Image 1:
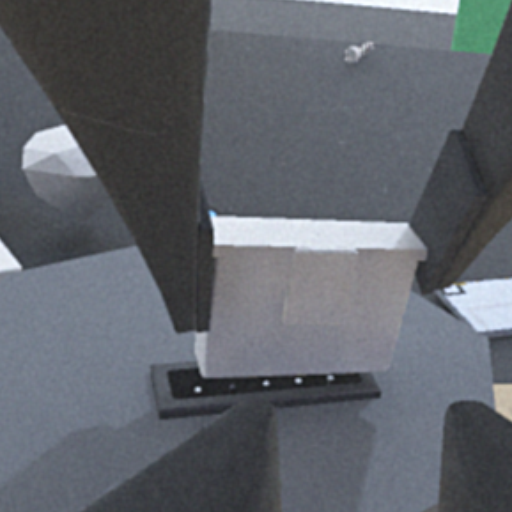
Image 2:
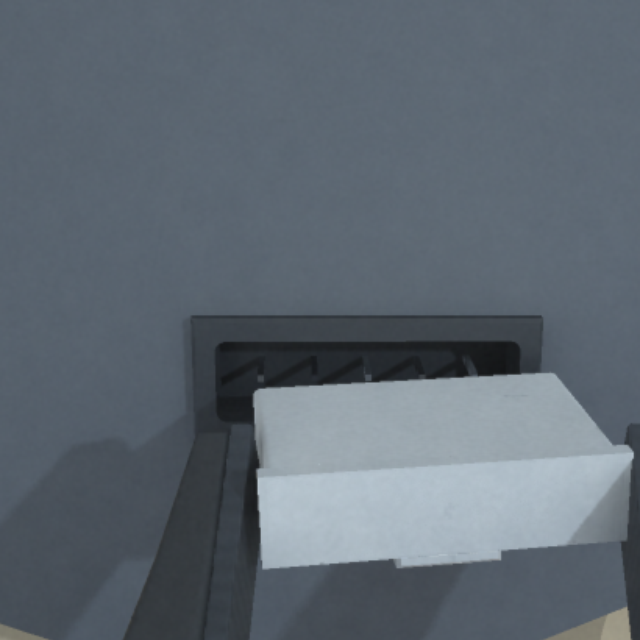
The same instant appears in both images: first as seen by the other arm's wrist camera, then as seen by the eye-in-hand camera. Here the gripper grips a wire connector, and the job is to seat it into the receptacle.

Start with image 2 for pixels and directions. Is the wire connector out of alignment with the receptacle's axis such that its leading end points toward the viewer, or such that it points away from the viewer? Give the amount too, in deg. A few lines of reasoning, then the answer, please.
If it were straight, the wire connector would be seen about 18° from end-on
It's seen about 23° from end-on
Its back end leans 23 - 18 = 5° away from the viewer, so its leading end points toward the viewer
So: 5° toward
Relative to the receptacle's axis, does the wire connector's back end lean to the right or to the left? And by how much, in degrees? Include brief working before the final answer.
Leading end at (408, 416)
20 mm back along its center line: (441, 490)
If it were straight, that would be at (424, 481)
The difference has a component of 14.4 px to the right
At about 10.61 px/mm, that's 14.4 / 10.61 = 1.4 mm
Its back end leans asin(1.4 / 20) = 4° that way, so its leading end points to the left
So: 4° right
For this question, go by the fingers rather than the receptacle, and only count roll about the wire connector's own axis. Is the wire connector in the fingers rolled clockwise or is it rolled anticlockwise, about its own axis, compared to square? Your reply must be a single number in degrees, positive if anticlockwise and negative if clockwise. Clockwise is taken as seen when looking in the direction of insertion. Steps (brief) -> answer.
Across its leading end, its midline runs from (254, 425) to (555, 407)
Square in the fingers, that would run from (254, 426) to (555, 406)
So it's rolled about 0°
So: 0
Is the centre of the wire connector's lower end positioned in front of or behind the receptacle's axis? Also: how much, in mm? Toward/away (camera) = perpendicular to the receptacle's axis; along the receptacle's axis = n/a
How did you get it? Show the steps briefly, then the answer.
Image 2: leading end at (408, 416), receptacle at (369, 381)
Image 1: leading end at (293, 360), receptacle at (266, 376)
Let g be the gap along the axis, d the offset away from image 2's camera, and s the offset to the right in image 2
s ≈ 3.3 mm
In image 2 it looks 4.5 mm out along the axis: 0.28 g + 0.96 d - 0.04 s = 4.5
In image 1 it looks 2.9 mm out along the axis: 0.83 g - 0.5 d + 0.25 s = 2.9
Solving: g = 4.6 mm, d = 3.5 mm
So: 3.5 mm behind
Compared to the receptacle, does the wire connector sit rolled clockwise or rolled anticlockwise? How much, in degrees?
1° anticlockwise
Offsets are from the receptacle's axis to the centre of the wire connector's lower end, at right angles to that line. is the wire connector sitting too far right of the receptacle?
yes
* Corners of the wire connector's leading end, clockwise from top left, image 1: (193, 348), (373, 344), (389, 372), (202, 379)
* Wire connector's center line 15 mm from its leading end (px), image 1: (307, 285)
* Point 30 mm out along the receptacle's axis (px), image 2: (386, 475)
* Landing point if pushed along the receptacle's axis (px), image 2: (404, 404)
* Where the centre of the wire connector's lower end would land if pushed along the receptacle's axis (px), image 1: (291, 382)
